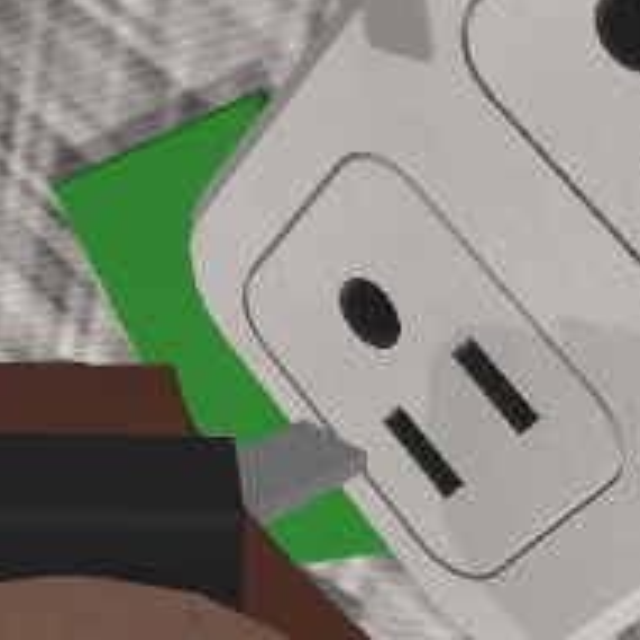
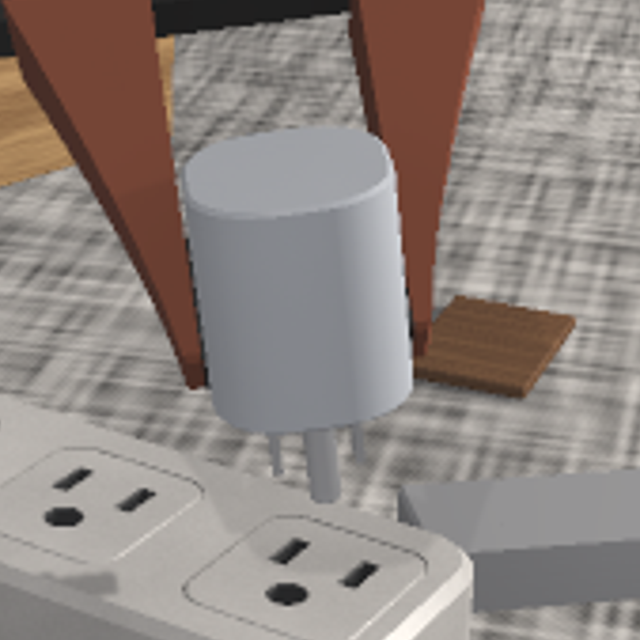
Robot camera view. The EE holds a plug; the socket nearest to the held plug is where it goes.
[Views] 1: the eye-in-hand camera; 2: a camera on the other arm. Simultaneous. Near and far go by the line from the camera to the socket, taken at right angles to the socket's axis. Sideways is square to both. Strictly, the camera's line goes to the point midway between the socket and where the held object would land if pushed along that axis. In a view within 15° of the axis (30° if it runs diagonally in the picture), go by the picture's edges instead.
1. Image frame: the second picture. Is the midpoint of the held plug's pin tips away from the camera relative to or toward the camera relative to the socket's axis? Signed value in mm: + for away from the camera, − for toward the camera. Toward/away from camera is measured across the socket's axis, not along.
+0.5
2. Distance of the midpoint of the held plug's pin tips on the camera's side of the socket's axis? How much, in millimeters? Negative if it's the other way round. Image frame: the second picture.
-0.5
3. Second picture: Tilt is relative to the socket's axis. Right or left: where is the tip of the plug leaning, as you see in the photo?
right
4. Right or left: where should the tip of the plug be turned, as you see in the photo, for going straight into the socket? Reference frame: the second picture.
left
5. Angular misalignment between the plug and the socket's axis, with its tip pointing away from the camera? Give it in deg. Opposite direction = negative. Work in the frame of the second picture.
+2
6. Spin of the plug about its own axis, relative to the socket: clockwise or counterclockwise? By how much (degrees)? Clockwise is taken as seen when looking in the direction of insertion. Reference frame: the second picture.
37 degrees counterclockwise
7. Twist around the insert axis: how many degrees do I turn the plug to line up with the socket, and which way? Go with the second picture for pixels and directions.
37°, clockwise
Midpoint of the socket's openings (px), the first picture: [415, 369]
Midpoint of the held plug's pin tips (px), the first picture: [285, 487]
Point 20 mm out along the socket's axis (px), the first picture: [258, 484]
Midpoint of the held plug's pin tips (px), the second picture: [321, 477]
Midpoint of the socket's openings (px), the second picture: [307, 577]
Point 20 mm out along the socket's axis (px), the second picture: [311, 462]
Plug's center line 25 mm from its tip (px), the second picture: [304, 331]
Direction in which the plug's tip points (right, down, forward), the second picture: [0.09, 0.89, 0.44]
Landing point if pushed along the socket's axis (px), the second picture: [317, 575]
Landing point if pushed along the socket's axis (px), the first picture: [419, 387]
